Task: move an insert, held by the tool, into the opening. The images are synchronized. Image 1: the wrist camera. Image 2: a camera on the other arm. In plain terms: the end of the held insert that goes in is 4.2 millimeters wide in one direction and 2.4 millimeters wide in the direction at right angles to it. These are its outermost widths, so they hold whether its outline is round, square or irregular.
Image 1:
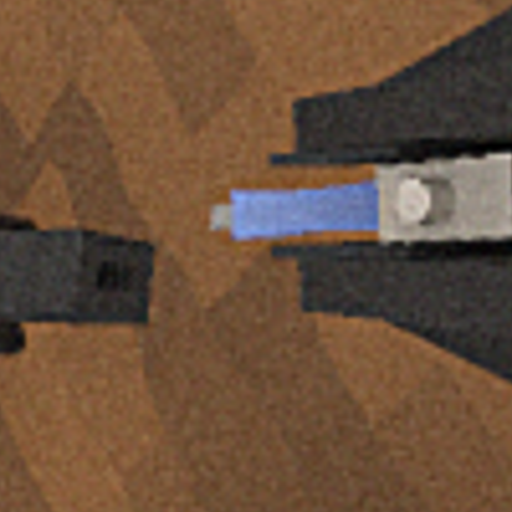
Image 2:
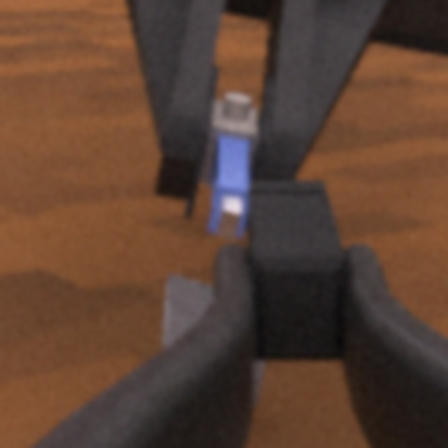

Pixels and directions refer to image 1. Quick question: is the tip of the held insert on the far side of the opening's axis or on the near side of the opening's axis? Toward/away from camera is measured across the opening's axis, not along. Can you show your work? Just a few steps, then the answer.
Image 1: tip at (227, 217), opening at (115, 277)
Image 2: tip at (229, 225), opening at (285, 222)
Let g be the gap along the axis, d the offset away from image 1's camera, and s the offset downward in image 1
s ≈ -6.2 mm
In image 1 it looks 12.0 mm out along the axis: 0.62 g + 0.78 d + 0.02 s = 12.0
In image 2 it looks 0.8 mm out along the axis: 0.25 g - 0.91 d - 0.32 s = 0.8
Solving: g = 13.3 mm, d = 5.0 mm
=> Far side
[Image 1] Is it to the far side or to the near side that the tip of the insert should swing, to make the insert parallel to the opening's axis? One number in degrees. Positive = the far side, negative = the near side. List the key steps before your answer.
Tip at (227, 217)
30 mm back along its center line: (422, 202)
If it were straight, that would be at (443, 207)
The difference has a component of 19.6 px to the near side
At about 6.95 px/mm, that's 19.6 / 6.95 = 2.8 mm
Its back end leans asin(2.8 / 30) = 5° that way, so its tip points to the far side
=> -5
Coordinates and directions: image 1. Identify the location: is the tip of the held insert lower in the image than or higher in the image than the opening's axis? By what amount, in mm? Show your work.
Tip at (227, 217), opening at (115, 277)
Gap along the axis ≈ 13.4 mm
Pushed straight in, it lands at (147, 221)
Its miss has a component of 55.3 px toward the top of the picture
Scale that way ≈ 8.96 px/mm
Offset = 55.3 / 8.96 = 6.2 mm
=> 6.2 mm higher
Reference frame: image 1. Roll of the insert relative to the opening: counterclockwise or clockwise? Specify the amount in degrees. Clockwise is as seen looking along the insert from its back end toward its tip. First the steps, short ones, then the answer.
Across its tip, its midline runs from (227, 206) to (228, 228)
Matched to the opening, that would run from (229, 206) to (226, 228)
So it's rolled about 11° counterclockwise
=> 11° counterclockwise
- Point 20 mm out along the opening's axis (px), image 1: (238, 276)
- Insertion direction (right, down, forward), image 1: [-0.62, 0.01, 0.79]
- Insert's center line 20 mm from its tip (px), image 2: (229, 178)
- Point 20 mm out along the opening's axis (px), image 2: (279, 186)
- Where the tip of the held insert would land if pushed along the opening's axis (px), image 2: (230, 251)
